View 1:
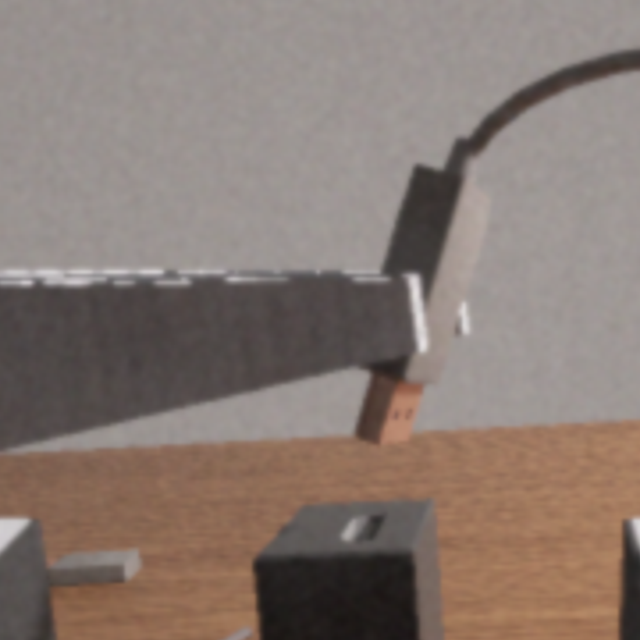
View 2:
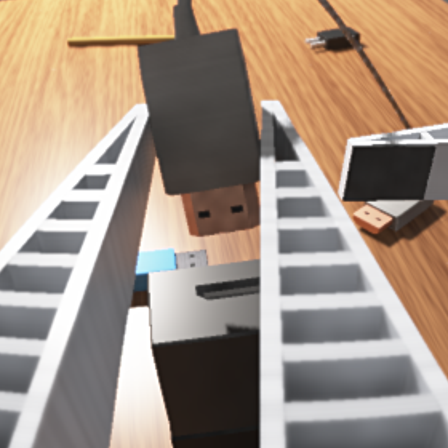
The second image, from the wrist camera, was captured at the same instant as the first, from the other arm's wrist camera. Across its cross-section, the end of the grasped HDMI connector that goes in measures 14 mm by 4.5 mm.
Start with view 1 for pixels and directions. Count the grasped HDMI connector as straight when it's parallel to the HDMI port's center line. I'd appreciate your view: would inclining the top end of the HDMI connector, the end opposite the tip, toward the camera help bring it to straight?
Yes

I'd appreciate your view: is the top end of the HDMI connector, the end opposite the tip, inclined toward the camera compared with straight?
No

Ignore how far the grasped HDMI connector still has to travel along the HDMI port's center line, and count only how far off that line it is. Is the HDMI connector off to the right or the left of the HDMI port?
It's off to the right.

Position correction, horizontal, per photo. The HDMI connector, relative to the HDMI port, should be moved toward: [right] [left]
Left

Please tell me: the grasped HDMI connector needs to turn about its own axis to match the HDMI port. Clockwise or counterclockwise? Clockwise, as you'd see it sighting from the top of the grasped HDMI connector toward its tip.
Counterclockwise

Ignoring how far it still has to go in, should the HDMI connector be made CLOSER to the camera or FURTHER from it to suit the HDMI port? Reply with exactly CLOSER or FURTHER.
FURTHER
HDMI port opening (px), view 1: (363, 527)
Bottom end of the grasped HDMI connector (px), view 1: (378, 439)
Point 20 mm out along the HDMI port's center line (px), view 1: (353, 385)
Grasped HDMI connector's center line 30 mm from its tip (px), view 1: (441, 229)
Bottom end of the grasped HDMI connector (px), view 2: (226, 229)
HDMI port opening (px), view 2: (232, 288)
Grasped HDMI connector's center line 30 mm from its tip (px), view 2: (194, 72)
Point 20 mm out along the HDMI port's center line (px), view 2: (224, 206)
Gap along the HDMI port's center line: 12.4 mm
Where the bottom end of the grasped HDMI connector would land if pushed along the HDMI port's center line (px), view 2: (230, 278)
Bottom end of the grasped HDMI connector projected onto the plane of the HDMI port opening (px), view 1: (385, 527)
